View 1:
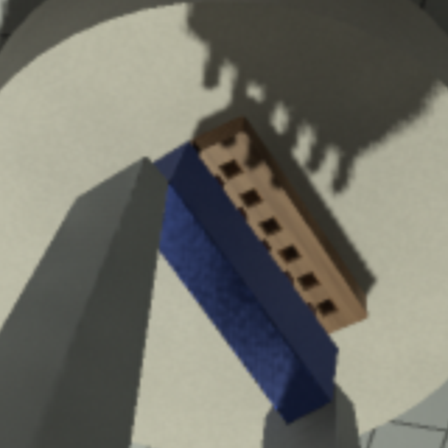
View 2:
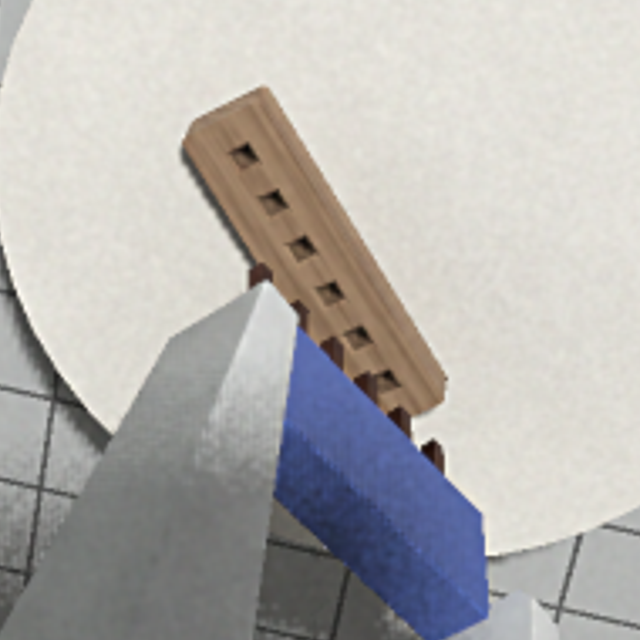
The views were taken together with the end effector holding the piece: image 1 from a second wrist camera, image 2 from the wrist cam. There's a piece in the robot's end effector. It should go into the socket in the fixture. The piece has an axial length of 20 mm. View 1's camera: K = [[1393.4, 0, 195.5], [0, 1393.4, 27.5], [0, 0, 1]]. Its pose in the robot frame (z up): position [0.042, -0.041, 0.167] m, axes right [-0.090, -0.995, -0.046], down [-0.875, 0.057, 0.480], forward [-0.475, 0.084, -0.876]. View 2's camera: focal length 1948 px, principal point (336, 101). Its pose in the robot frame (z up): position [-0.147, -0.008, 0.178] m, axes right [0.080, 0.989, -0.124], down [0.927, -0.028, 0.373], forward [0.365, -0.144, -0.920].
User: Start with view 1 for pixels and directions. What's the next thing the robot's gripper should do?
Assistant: Tilt the piece's back end 6° right and 12° to the far side, pivoting on its leading end. Turn it 6° clockwise, as seen from its back end. Shift the piece 4 mm right and 6 mm to the far side. Then guide it straight in.
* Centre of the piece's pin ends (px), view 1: (251, 229)
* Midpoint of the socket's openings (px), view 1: (280, 240)
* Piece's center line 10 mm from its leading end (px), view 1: (241, 266)
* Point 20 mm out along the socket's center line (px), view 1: (281, 345)
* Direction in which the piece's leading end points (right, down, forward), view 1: [0.16, -0.29, 0.94]
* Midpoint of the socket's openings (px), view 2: (315, 273)
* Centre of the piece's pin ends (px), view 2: (349, 362)
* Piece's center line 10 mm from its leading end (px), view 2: (348, 440)
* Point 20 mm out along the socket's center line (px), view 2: (282, 385)
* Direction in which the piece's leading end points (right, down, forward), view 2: [0.01, -0.55, 0.83]
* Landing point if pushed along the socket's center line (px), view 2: (356, 332)
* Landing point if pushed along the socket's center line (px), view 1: (252, 203)
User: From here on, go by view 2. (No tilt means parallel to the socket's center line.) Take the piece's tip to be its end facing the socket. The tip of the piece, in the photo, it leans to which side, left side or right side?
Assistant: left
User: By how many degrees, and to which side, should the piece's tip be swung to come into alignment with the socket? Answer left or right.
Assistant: 9 degrees, right
